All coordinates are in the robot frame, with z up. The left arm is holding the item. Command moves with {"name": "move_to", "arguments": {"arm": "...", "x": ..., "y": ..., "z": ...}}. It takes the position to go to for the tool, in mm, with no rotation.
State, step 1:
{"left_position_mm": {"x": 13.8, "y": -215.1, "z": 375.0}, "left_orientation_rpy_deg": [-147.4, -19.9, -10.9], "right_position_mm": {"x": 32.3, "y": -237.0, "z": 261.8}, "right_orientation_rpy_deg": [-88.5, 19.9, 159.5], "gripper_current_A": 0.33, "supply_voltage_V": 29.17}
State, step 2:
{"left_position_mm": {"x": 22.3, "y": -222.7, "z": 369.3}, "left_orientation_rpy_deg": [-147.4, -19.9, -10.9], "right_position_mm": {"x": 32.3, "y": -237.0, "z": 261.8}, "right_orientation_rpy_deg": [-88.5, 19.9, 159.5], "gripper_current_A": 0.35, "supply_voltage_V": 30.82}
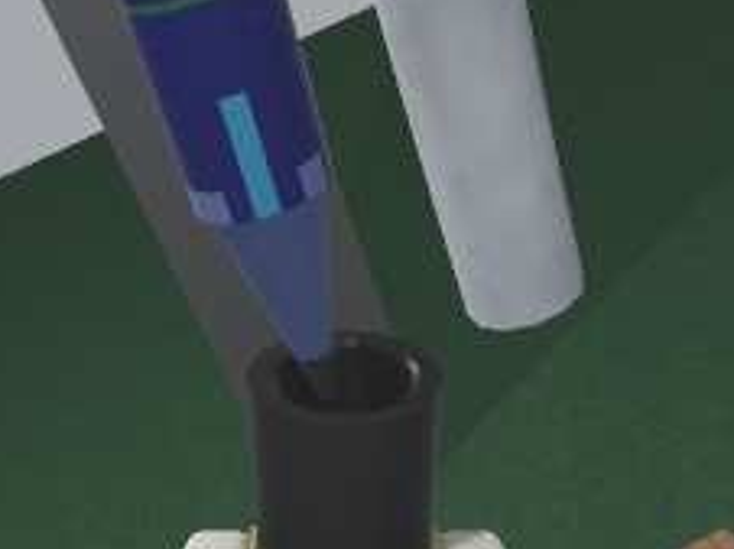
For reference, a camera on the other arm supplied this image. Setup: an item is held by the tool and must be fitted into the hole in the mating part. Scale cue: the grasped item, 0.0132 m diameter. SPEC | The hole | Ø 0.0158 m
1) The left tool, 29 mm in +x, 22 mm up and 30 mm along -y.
{"name": "move_to", "arguments": {"arm": "left", "x": 51.3, "y": -252.7, "z": 391.3}}

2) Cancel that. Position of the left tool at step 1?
{"x": 13.8, "y": -215.1, "z": 375.0}
